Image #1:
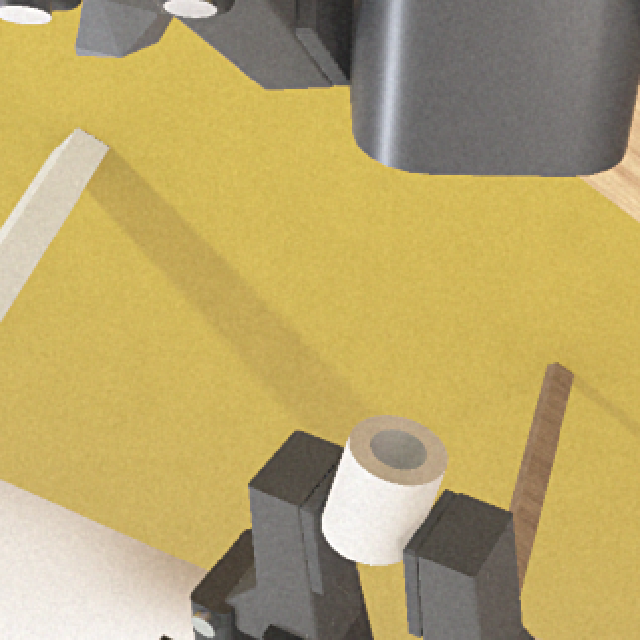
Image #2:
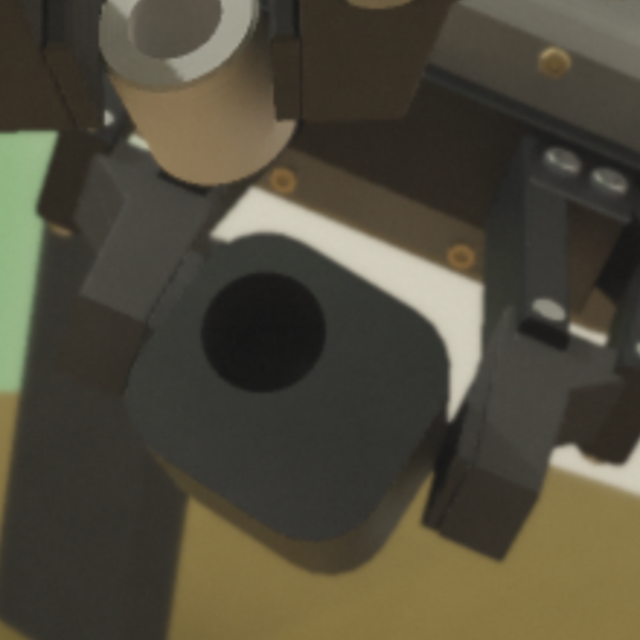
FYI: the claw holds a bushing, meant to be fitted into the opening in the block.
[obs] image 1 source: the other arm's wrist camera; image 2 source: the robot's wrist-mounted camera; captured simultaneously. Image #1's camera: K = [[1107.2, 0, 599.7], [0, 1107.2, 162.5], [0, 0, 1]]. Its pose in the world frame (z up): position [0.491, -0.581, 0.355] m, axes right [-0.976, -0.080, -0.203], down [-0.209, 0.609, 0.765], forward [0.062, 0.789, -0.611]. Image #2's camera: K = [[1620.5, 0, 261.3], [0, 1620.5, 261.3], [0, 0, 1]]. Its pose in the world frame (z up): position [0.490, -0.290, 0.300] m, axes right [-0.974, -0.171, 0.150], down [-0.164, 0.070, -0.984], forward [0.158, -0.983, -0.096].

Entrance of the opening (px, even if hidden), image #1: [443, 124]
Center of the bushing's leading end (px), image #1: [398, 449]
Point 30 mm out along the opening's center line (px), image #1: [424, 318]
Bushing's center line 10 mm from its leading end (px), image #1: [379, 504]
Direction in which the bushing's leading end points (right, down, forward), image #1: [0.34, -0.87, -0.36]
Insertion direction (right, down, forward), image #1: [0.15, -0.86, -0.49]
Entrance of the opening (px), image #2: [263, 331]
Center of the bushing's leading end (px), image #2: [221, 117]
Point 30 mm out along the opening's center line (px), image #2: [233, 249]
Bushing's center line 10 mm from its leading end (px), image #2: [190, 52]
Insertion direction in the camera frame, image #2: [0.10, 0.31, 0.94]
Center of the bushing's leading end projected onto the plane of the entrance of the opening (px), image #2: [271, 279]
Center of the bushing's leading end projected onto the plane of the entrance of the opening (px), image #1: [424, 148]
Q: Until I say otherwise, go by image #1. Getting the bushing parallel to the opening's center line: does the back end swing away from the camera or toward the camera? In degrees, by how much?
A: Away, 6°
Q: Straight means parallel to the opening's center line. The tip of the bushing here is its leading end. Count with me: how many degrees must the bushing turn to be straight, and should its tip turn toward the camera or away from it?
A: 6 degrees, toward the camera.
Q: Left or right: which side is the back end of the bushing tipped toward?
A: Left
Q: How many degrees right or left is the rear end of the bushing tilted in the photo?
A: 12° left.
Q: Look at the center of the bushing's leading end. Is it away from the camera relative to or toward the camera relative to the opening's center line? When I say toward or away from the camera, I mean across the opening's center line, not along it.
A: Toward
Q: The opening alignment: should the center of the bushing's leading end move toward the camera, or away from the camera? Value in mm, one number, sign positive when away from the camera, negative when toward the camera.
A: 6
